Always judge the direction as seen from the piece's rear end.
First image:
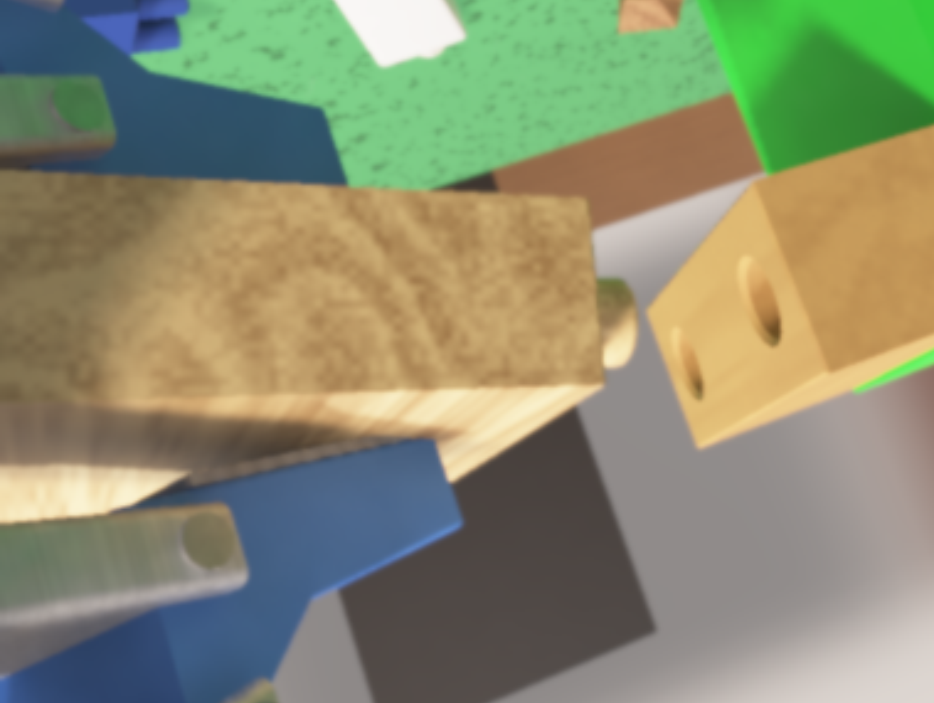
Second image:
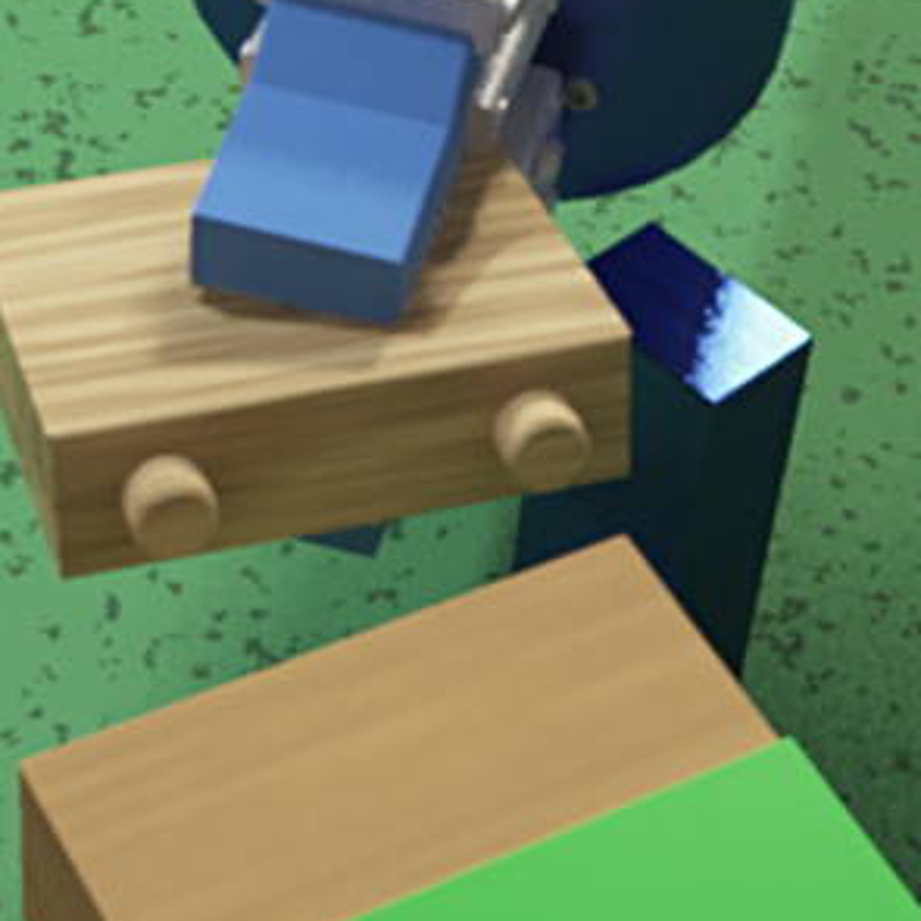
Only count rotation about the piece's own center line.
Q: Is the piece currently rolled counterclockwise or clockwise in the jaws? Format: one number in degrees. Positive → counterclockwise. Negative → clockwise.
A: -1
